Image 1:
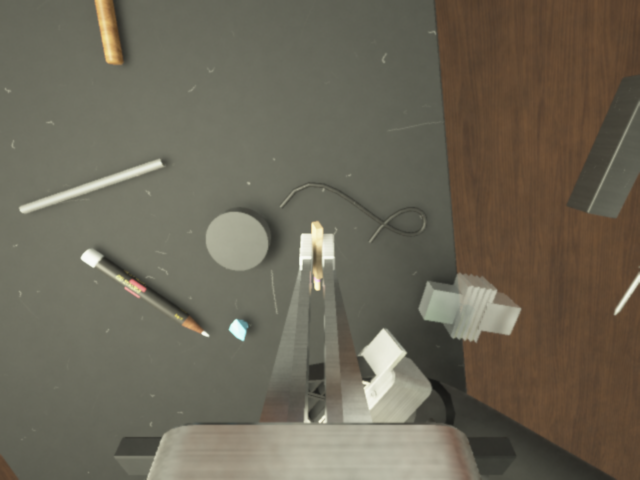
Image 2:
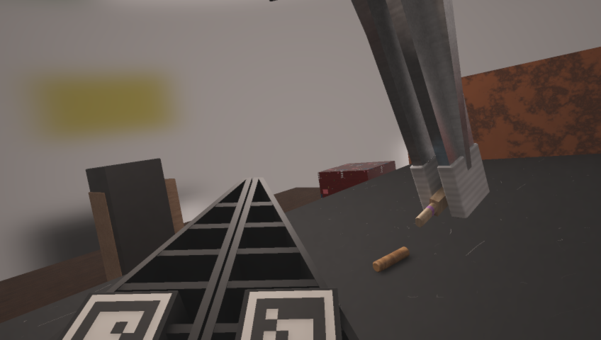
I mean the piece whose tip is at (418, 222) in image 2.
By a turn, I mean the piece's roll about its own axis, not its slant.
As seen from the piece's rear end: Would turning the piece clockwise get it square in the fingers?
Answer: yes

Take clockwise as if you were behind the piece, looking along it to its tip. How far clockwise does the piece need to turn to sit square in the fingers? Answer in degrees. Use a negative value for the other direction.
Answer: 20

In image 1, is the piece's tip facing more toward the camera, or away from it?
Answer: away

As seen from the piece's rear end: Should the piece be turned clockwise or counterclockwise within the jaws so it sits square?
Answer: clockwise
